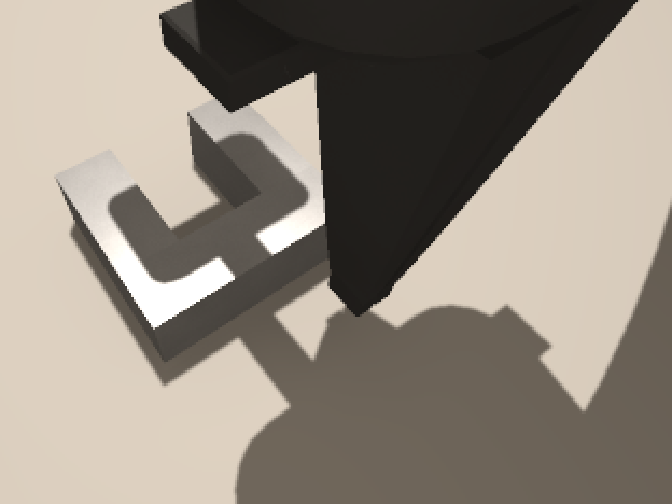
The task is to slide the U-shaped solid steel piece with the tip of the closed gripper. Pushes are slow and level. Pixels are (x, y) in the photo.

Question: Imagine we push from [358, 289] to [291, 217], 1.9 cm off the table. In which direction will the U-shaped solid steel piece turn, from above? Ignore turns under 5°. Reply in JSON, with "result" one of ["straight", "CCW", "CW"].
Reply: {"result": "CCW"}
